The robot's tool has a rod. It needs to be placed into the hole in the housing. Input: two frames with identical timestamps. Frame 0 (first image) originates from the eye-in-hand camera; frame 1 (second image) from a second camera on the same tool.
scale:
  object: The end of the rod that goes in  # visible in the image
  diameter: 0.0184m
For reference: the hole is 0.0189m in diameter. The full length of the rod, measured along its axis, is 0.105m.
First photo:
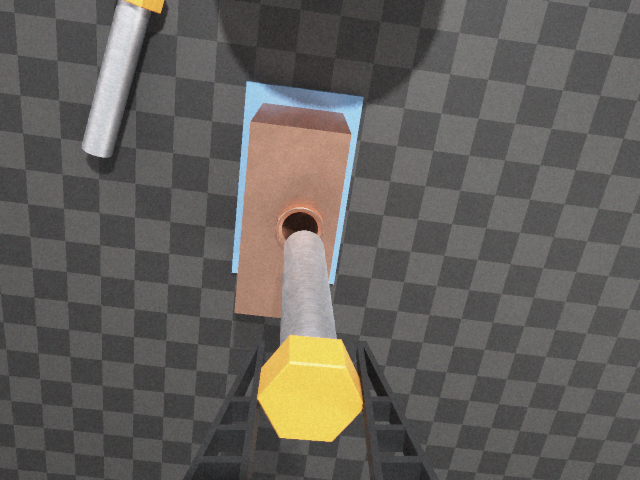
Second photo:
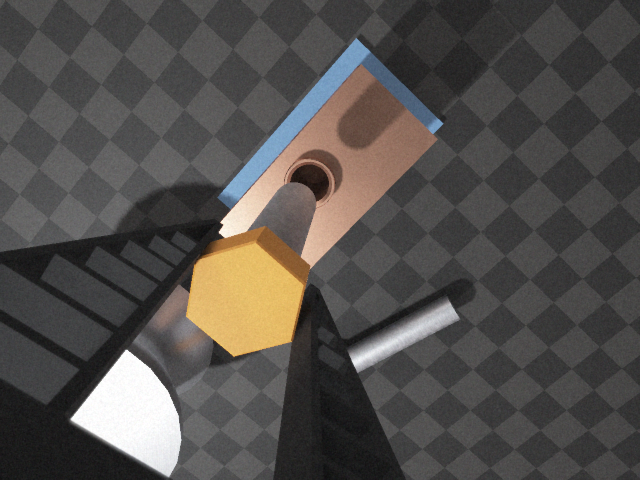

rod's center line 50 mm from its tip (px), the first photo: (306, 303)
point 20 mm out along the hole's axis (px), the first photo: (299, 245)
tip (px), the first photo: (303, 249)
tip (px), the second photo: (294, 203)
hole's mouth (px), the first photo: (299, 230)
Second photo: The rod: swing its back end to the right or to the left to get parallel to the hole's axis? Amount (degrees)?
right, 1°
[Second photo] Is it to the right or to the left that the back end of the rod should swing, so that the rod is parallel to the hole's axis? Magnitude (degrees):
right, 1°
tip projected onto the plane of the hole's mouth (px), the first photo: (304, 223)
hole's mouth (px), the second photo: (309, 184)
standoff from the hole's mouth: 33.9 mm
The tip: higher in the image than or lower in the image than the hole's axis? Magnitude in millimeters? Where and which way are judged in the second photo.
lower, 1.5 mm
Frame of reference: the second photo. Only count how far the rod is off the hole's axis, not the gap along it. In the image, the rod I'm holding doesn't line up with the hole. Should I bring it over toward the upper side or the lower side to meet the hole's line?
upper
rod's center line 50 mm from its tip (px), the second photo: (278, 236)
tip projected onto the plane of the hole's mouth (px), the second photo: (300, 187)
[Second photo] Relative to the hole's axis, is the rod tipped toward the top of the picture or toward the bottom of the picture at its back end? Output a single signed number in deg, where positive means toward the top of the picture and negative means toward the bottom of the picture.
1
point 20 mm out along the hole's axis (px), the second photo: (306, 193)
